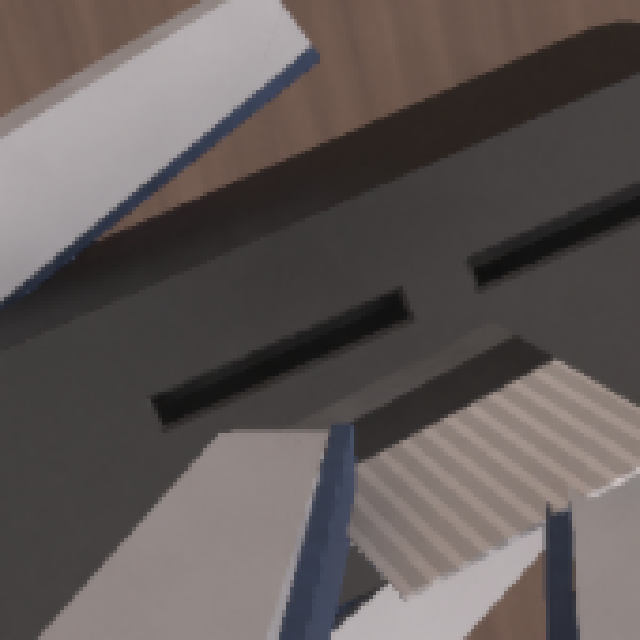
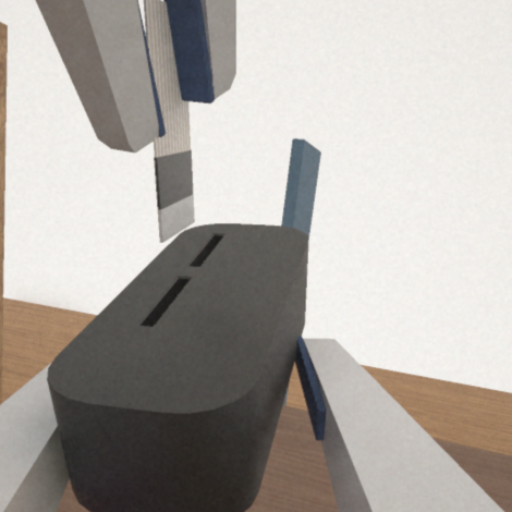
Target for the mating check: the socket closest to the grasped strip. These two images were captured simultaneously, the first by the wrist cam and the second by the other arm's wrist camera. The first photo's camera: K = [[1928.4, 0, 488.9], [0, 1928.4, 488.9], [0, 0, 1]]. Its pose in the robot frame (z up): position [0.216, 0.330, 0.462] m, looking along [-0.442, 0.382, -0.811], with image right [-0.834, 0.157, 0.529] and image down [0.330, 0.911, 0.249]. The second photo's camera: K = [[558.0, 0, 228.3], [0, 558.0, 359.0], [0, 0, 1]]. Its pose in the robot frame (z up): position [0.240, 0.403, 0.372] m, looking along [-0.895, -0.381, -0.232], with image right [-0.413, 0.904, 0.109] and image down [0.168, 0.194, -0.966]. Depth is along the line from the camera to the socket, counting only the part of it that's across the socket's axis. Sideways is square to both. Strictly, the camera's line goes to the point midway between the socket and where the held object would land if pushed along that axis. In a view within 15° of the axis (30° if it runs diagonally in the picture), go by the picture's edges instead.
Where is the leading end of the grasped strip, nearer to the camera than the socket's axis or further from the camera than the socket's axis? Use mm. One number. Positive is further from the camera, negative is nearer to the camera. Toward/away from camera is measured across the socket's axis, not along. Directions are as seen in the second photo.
3.8

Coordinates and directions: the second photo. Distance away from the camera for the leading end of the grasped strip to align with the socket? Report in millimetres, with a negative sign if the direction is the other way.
-3.8

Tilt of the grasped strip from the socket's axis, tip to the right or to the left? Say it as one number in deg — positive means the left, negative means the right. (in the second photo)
1

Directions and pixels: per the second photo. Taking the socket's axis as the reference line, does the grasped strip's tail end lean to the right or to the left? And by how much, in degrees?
Right, 1 deg

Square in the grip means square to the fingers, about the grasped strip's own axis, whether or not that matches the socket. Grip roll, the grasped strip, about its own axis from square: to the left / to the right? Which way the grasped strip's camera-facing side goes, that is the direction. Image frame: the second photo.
Right

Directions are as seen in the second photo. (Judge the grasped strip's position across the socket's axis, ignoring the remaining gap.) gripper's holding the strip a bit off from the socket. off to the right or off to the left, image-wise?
to the right

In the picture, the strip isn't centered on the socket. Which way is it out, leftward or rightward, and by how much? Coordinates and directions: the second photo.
Rightward, 2.4 mm

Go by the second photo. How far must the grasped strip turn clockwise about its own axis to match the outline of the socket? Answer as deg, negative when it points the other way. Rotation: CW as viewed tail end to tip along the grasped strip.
1

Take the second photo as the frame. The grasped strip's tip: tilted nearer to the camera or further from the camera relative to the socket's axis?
Nearer

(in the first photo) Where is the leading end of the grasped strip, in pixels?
(379, 383)

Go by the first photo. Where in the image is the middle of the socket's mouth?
(281, 359)

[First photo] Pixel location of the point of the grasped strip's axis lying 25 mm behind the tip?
(538, 509)

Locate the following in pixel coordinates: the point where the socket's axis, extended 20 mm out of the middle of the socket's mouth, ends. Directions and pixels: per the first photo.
(336, 472)

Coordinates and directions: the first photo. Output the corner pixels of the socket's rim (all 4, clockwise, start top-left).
(150, 401), (399, 291), (410, 318), (163, 428)

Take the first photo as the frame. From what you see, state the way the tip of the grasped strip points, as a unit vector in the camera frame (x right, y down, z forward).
[-0.33, -0.27, 0.90]

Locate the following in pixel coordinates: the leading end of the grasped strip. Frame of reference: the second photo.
(178, 231)

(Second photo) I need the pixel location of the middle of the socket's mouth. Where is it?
(166, 298)

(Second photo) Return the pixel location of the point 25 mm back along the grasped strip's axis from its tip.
(166, 18)

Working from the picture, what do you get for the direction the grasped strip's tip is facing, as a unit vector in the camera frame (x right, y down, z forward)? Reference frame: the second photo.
[0.02, 0.92, 0.40]

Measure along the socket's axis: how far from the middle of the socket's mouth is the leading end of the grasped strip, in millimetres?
8.1 mm

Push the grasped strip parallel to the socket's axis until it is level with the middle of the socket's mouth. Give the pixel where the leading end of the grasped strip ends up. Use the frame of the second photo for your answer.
(182, 286)

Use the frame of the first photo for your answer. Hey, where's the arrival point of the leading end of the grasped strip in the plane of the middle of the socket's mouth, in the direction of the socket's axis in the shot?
(355, 344)

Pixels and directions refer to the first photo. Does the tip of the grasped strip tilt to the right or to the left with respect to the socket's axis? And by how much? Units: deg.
Left, 7 deg

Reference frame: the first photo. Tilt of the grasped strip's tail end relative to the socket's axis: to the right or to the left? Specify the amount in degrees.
Right, 7 deg
